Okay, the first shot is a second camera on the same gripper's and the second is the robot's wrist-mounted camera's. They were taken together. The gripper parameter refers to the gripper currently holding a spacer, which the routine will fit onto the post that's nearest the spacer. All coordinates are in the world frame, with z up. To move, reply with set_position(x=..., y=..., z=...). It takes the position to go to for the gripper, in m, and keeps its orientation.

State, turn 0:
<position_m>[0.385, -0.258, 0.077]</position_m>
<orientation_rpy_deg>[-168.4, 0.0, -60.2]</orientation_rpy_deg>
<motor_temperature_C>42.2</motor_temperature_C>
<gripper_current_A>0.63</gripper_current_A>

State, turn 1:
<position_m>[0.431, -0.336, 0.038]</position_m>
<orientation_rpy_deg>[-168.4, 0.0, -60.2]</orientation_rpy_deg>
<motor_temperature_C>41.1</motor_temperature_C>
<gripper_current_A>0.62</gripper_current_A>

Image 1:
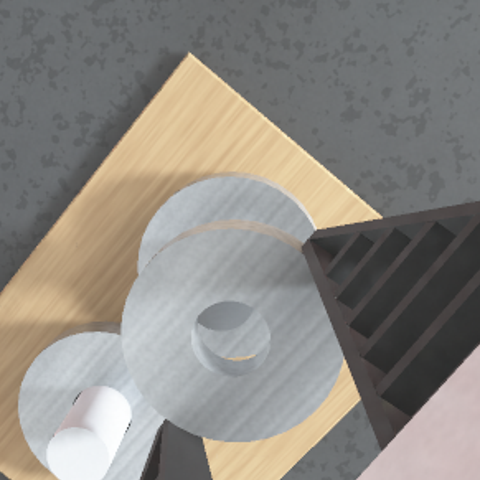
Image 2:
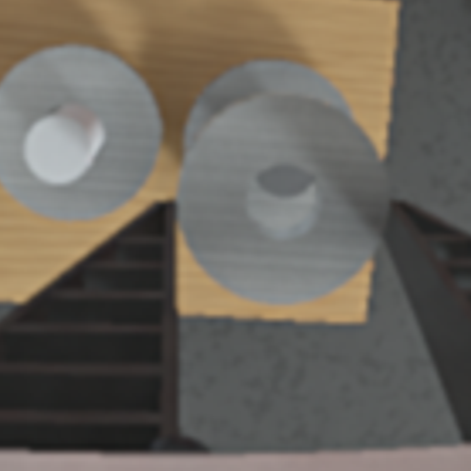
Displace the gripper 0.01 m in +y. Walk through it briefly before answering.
Now at [0.431, -0.336, 0.038]
Move by [0.000, 0.010, 0.000]
x: 0.431 + 0.000 = 0.431
y: -0.336 + 0.010 = -0.326
z: 0.038 + 0.000 = 0.038
Answer: set_position(x=0.431, y=-0.326, z=0.038)

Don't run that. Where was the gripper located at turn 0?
[0.385, -0.258, 0.077]
